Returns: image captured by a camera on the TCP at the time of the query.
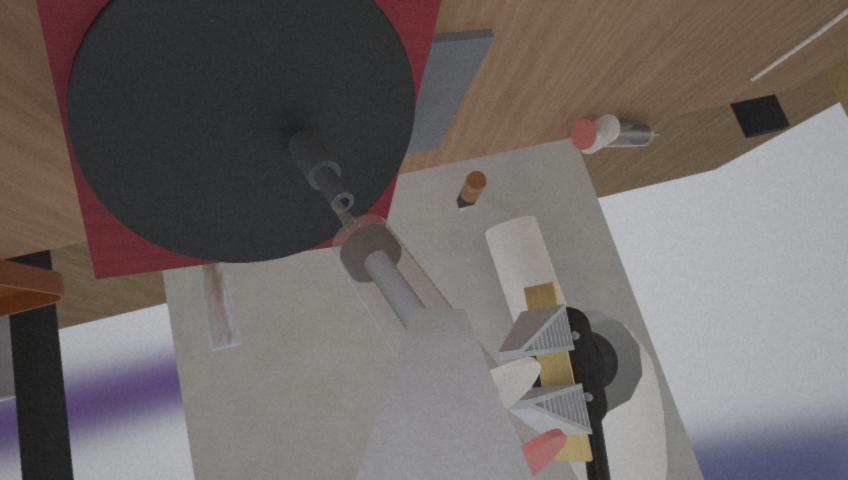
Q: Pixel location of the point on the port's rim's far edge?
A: (346, 207)
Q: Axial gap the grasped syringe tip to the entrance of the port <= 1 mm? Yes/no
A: Yes
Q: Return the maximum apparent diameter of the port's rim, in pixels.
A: 13
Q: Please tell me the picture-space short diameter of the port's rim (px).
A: 10
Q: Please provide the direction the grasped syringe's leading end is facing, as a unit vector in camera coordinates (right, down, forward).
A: [-0.50, -0.61, 0.62]
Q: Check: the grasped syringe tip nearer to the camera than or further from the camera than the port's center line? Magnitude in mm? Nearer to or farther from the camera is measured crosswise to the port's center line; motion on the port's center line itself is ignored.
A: 2 mm nearer
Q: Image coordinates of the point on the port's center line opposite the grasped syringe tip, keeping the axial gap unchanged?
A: (343, 203)
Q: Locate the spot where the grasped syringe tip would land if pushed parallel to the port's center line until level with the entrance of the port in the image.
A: (335, 202)
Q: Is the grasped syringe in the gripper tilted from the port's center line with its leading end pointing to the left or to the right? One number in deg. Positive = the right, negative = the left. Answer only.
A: -1
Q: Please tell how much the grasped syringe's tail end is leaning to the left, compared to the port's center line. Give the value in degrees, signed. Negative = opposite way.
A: -1
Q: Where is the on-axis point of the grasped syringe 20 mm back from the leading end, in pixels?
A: (363, 242)
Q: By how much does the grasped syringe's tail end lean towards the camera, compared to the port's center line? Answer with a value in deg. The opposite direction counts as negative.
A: -1
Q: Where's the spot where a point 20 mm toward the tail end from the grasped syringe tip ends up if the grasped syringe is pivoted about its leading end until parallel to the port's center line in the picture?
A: (362, 242)
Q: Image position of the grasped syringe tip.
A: (335, 203)
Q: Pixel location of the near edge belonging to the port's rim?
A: (340, 199)
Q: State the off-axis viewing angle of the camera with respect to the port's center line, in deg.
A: 42
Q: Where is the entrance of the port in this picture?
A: (343, 203)
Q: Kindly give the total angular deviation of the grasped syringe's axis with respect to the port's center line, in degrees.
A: 1
